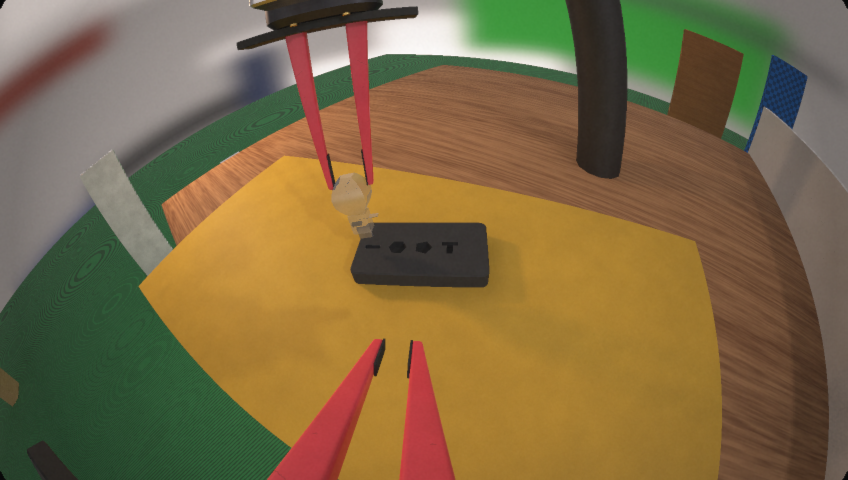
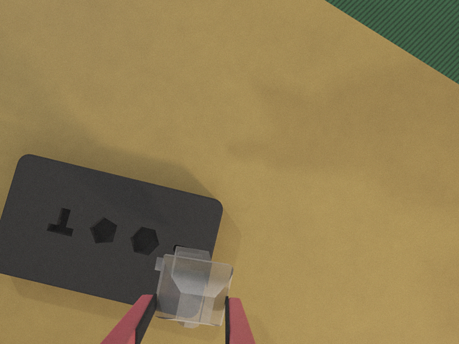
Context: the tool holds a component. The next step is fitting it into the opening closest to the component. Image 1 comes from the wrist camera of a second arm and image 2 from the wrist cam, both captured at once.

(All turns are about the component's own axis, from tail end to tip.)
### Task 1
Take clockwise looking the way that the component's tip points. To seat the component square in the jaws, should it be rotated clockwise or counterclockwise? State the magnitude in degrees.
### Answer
counterclockwise, 10°
